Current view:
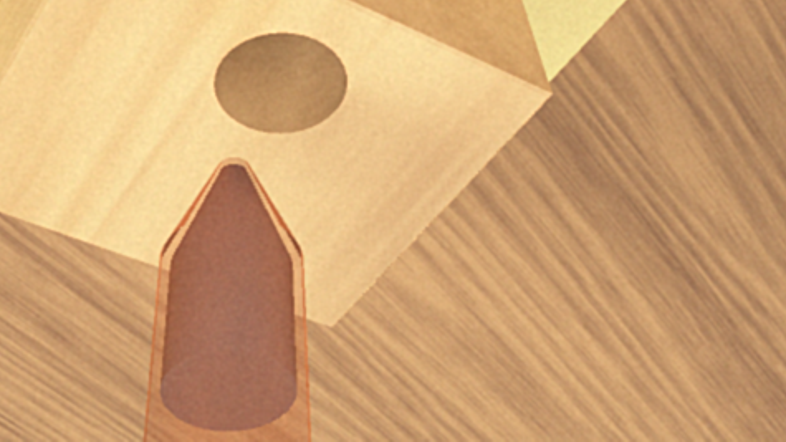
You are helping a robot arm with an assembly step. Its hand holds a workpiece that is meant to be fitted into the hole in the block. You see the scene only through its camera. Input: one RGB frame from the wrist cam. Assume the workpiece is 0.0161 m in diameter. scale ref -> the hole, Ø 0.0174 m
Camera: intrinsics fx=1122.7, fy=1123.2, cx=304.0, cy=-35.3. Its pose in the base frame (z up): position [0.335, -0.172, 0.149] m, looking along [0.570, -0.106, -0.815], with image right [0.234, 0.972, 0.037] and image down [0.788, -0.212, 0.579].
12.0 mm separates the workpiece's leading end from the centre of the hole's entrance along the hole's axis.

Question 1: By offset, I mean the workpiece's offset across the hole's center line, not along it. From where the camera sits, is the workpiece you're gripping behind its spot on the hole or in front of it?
Behind
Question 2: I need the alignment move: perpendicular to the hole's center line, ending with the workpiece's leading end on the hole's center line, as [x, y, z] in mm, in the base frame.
[-1.3, 6.5, 0.0]
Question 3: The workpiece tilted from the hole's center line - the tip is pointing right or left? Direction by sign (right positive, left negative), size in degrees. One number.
0
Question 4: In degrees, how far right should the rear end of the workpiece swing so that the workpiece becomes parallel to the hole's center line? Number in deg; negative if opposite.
0
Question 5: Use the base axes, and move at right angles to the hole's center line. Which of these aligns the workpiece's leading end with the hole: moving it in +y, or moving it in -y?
+y
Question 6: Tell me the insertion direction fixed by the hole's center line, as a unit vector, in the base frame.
[0.00, 0.00, -1.00]
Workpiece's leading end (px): (233, 168)
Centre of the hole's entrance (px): (280, 84)
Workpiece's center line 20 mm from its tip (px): (230, 304)
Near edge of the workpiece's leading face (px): (233, 157)
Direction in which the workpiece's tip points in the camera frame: [-0.03, -0.58, 0.81]
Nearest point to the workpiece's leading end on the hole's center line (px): (282, 151)
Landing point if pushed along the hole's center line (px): (235, 102)
